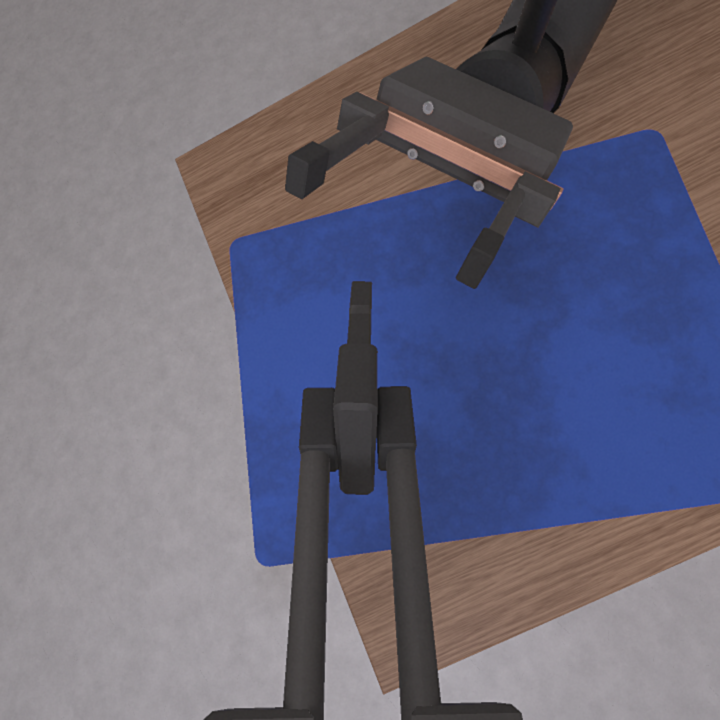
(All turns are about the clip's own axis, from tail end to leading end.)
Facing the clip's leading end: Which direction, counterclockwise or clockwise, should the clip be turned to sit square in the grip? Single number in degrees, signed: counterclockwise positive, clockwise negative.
0
